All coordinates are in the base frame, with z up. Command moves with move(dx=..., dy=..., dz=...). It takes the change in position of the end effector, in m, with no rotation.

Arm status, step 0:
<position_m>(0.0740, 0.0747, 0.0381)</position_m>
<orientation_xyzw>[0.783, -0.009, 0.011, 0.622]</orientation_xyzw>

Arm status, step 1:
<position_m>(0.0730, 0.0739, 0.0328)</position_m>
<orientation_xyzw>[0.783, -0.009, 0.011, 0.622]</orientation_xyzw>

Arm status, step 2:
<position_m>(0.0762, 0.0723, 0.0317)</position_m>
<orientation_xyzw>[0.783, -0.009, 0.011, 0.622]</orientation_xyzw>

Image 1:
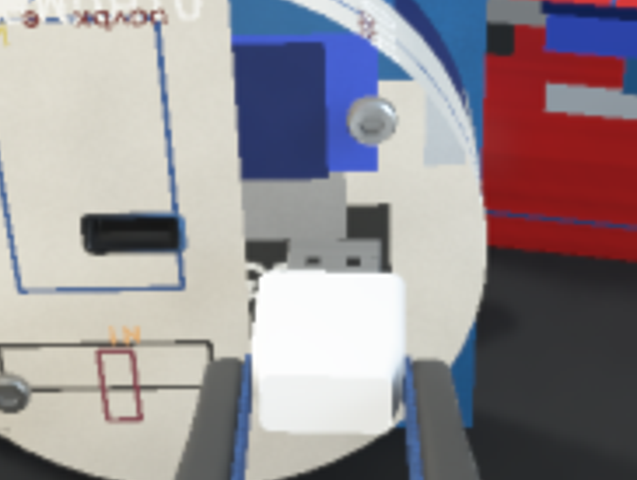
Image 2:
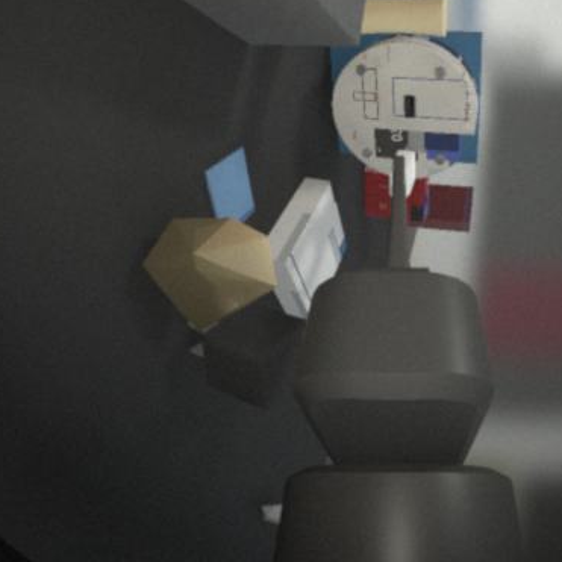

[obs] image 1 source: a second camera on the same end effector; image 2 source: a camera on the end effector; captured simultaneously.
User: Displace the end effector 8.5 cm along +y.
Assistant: move(dx=0.0000, dy=0.0850, dz=0.0000)

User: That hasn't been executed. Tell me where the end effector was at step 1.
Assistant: (0.0730, 0.0739, 0.0328)

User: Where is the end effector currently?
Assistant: (0.0762, 0.0723, 0.0317)
